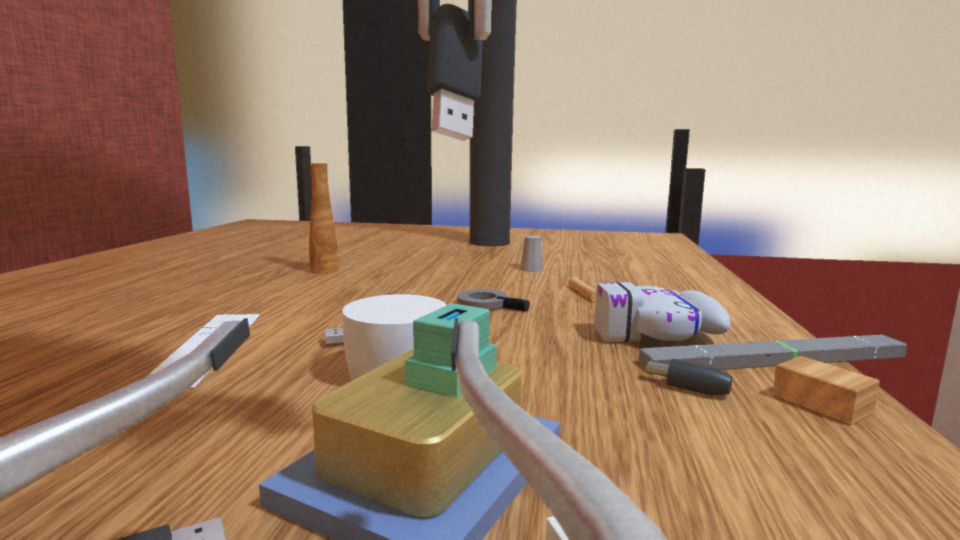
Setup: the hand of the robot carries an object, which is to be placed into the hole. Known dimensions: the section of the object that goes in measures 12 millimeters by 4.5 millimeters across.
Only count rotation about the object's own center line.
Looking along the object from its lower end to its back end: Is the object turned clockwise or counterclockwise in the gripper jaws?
Counterclockwise

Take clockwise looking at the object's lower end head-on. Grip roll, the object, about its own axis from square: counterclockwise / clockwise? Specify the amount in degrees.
28.9 degrees counterclockwise

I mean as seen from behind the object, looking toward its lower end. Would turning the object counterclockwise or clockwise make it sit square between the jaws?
Counterclockwise

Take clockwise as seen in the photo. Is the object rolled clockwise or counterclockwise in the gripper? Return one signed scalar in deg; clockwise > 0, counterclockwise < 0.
-28.9
